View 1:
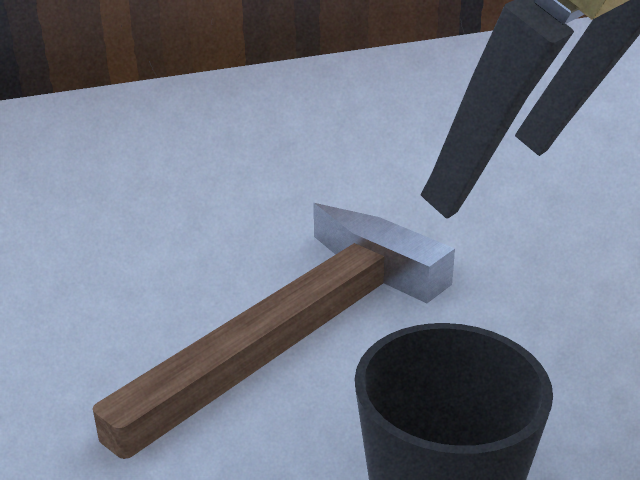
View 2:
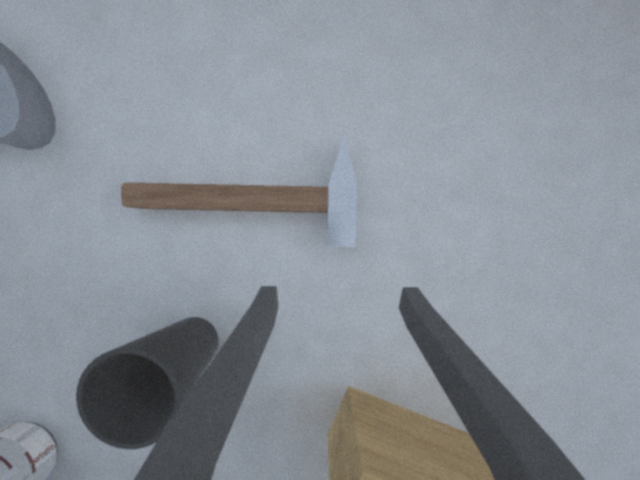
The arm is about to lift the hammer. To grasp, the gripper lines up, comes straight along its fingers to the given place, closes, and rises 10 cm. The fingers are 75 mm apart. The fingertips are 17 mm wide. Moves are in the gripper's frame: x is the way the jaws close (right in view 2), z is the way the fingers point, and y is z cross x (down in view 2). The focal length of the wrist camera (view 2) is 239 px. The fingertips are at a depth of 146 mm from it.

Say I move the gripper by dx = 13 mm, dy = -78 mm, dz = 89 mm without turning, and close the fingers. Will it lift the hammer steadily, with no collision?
No.

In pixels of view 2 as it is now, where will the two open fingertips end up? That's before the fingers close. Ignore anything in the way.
(304, 145) and (399, 146)

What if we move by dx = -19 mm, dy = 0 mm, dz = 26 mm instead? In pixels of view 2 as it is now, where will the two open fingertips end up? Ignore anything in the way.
(256, 272) and (362, 273)

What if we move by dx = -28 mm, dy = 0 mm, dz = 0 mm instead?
(232, 296) and (354, 297)

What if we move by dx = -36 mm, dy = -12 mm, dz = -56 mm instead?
(157, 370) and (353, 371)

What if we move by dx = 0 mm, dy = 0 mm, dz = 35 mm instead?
(285, 265) and (386, 266)
